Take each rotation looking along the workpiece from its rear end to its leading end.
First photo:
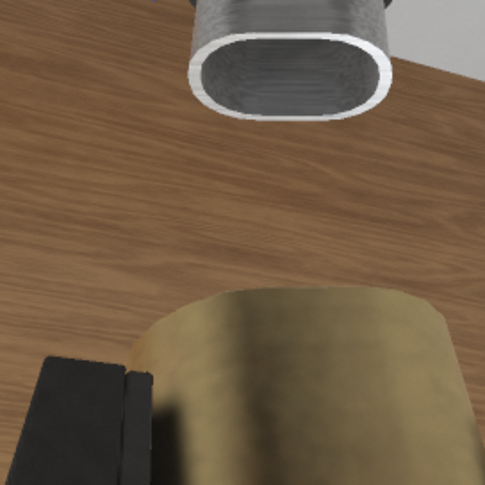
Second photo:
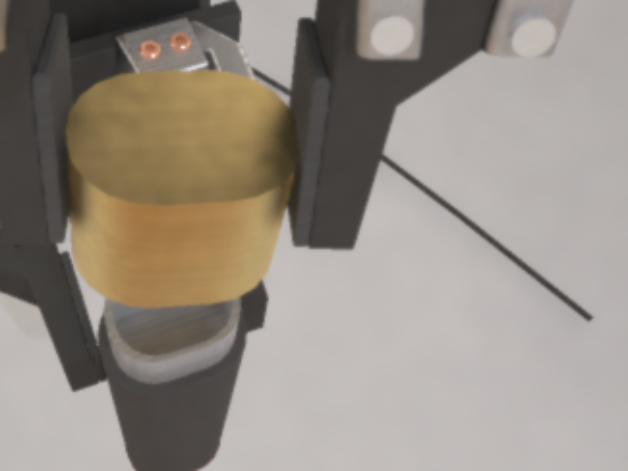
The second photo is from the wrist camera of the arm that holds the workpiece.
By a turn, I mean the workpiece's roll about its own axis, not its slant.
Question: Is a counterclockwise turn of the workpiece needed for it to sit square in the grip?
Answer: no
